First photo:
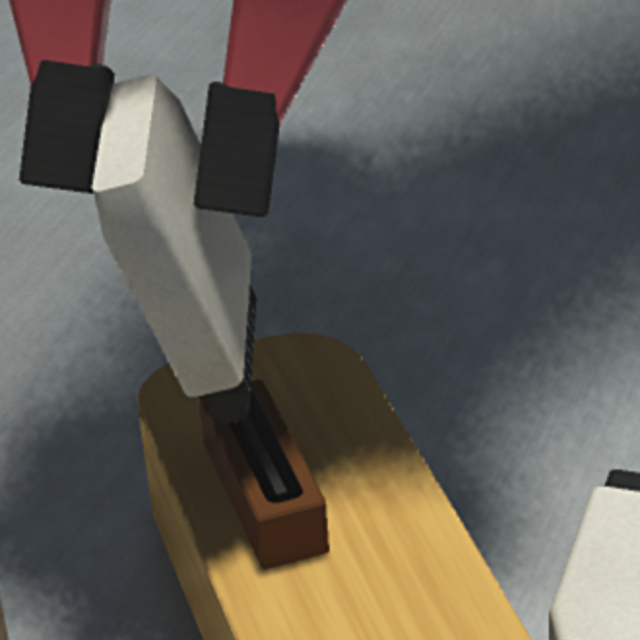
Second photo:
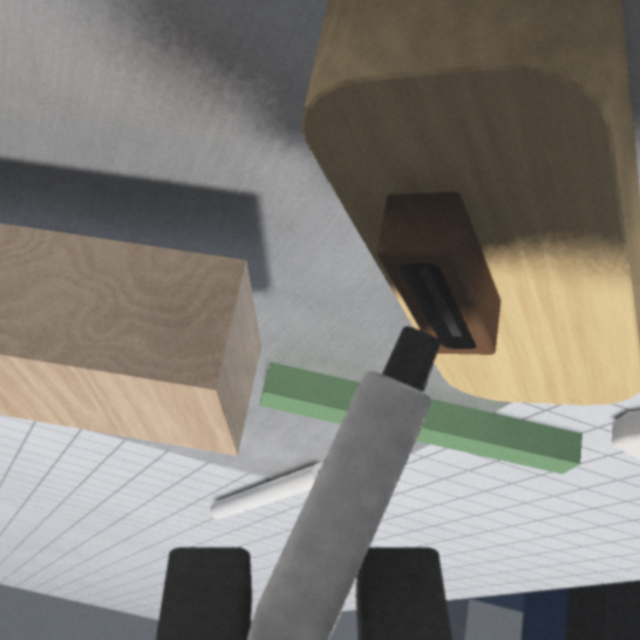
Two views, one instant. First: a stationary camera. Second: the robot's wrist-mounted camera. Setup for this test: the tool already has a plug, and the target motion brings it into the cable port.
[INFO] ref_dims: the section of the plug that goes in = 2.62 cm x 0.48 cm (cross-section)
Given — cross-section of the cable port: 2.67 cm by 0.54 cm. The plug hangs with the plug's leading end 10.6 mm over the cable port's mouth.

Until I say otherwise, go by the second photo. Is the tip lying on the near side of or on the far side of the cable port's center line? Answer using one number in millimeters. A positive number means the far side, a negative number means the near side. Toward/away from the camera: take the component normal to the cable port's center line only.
-6.5
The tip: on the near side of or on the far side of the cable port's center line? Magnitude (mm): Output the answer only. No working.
near side, 6.5 mm
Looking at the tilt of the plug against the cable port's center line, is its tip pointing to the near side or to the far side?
near side
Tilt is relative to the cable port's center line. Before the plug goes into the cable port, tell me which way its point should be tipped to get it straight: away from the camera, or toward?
Away
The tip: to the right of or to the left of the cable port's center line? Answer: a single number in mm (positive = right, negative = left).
-2.4
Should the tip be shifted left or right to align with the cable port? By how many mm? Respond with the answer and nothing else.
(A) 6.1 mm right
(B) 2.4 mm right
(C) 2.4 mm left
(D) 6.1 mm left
B
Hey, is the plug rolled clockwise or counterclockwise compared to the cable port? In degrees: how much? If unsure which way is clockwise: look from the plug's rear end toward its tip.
clockwise, 20 degrees
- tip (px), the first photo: [237, 358]
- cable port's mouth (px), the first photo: [259, 444]
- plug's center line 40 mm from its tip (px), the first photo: [129, 138]
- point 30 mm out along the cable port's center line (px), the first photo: [242, 267]
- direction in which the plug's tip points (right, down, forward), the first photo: [0.25, 0.71, 0.66]
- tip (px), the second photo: [415, 359]
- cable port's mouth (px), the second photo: [440, 309]
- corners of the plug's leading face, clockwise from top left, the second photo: [404, 322], [442, 339], [425, 390], [393, 376]
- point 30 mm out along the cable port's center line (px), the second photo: [411, 523]
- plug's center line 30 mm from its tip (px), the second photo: [316, 579]
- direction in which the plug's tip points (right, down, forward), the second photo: [0.43, -0.87, 0.26]
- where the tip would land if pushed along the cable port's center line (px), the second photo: [426, 286]
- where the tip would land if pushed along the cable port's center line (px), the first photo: [243, 418]
